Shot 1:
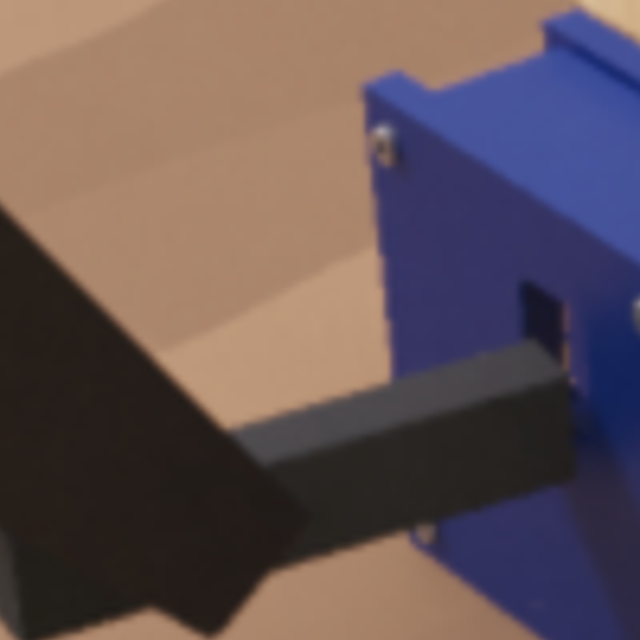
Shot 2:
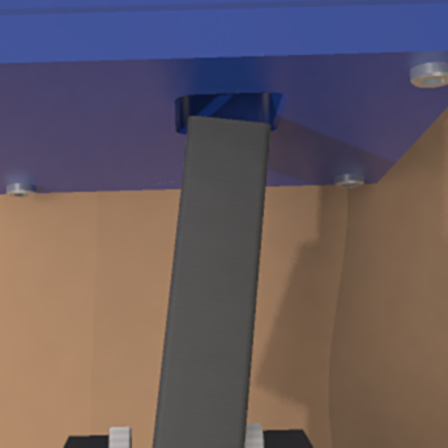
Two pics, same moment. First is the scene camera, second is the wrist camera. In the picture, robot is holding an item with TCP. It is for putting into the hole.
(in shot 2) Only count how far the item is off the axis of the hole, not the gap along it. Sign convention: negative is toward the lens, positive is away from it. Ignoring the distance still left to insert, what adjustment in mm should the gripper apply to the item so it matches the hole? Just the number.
-6.1
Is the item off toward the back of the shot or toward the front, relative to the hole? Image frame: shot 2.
Toward the back
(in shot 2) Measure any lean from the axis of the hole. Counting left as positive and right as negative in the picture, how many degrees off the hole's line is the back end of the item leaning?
7.8°
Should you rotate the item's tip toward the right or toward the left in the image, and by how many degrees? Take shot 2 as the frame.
Toward the left, 7.8°
